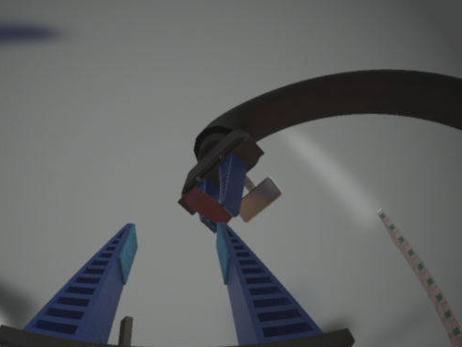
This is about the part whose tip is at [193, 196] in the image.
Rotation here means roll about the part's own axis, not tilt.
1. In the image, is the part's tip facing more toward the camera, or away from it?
Toward

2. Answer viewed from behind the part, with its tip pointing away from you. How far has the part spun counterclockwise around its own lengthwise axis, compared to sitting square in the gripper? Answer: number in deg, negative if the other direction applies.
-17

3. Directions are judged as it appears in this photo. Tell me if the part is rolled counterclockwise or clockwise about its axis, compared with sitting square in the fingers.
Counterclockwise
